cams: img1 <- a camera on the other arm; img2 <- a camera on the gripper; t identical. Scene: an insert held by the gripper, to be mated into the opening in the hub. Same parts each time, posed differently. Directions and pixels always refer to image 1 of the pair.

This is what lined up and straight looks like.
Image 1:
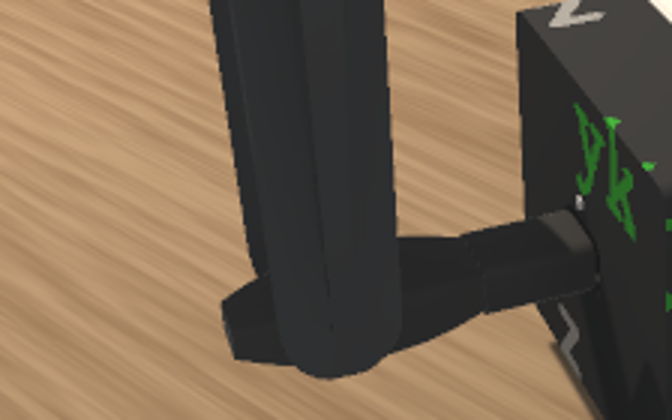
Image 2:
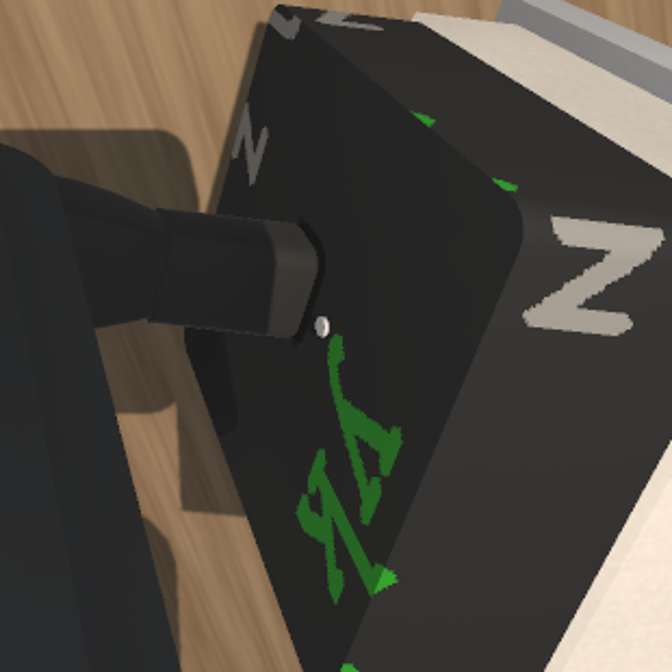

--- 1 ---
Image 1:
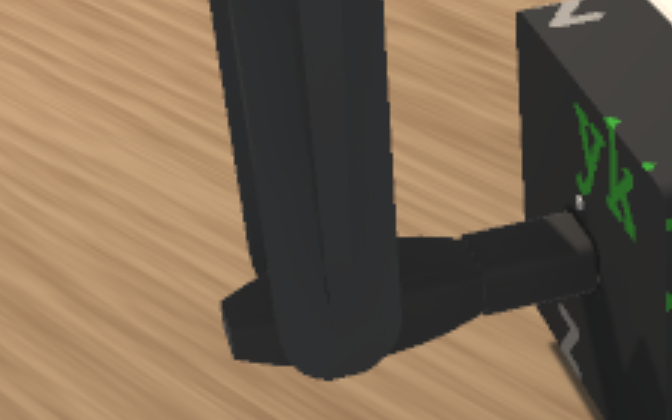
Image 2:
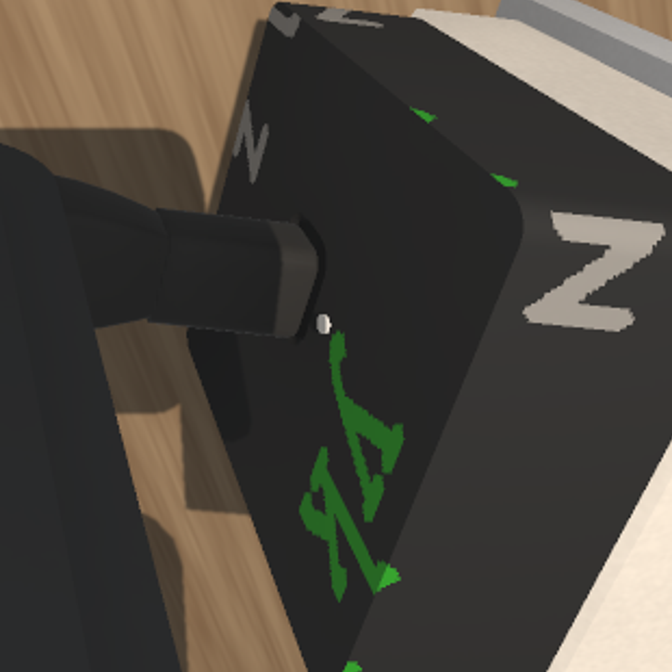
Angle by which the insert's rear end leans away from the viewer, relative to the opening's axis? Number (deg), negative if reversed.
0.4

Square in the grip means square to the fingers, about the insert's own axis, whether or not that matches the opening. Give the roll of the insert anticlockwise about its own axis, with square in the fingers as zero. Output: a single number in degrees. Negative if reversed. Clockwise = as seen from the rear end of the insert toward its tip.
0.0
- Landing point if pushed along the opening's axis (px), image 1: (583, 250)
